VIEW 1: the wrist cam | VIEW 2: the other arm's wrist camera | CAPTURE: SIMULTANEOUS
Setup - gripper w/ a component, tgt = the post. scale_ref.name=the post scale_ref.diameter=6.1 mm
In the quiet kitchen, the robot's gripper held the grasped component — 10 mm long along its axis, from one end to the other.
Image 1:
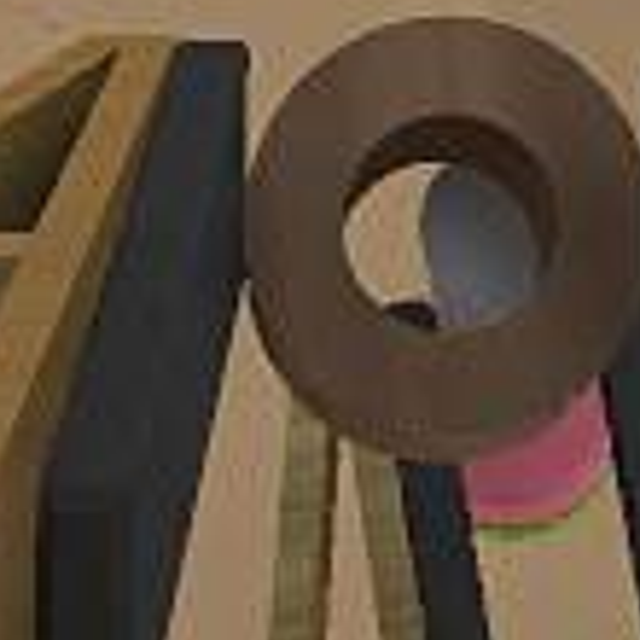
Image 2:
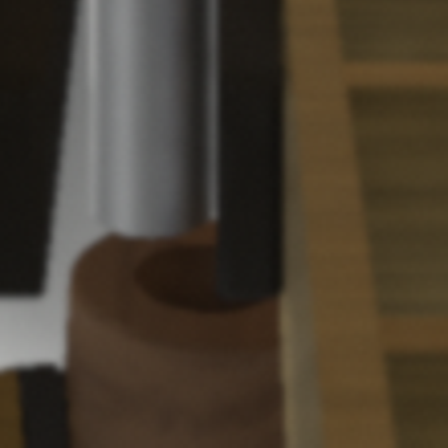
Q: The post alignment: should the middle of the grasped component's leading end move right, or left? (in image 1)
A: right
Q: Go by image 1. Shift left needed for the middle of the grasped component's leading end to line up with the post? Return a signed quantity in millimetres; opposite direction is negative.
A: -2
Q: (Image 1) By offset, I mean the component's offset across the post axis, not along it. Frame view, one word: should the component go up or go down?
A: up
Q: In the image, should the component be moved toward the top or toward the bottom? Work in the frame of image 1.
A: Top
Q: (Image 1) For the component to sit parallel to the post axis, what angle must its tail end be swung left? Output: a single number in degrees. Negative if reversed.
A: 3
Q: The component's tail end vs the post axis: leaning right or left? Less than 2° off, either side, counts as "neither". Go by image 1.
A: right
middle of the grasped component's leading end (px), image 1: (437, 263)
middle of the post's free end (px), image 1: (505, 224)
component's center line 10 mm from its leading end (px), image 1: (450, 222)
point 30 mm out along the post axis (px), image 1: (501, 92)
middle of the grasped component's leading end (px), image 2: (205, 277)
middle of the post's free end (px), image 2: (153, 208)
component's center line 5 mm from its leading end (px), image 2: (199, 374)
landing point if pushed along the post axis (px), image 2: (205, 220)
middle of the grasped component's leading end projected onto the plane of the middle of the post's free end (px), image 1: (439, 273)
